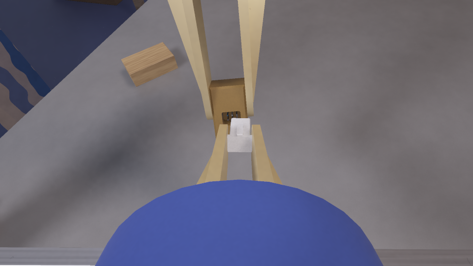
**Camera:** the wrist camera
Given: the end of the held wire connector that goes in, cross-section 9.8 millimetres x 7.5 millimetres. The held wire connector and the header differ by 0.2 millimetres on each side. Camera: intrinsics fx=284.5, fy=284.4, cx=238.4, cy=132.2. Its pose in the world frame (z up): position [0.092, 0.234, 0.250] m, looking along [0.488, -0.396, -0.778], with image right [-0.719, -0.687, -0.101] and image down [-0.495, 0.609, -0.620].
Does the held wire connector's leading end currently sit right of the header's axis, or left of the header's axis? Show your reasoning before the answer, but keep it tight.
Tip at [240, 124], header at [231, 118]
Gap along the axis ≈ 7.8 mm
Pushed straight in, it lands at [240, 118]
Its miss has a component of 9.1 px right
Scale that way ≈ 1.83 px/mm
Offset = 9.1 / 1.83 = 5.0 mm
Final answer: Right
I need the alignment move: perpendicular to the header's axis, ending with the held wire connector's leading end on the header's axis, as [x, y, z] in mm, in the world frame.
[3.7, 3.3, 0.7]
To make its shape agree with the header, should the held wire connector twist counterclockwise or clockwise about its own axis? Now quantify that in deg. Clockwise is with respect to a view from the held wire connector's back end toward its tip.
Counterclockwise, 5°
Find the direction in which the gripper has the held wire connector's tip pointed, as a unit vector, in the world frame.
[0.64, -0.65, -0.41]
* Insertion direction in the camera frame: [0.00, -0.42, 0.91]
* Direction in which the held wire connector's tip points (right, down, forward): [0.03, -0.45, 0.89]
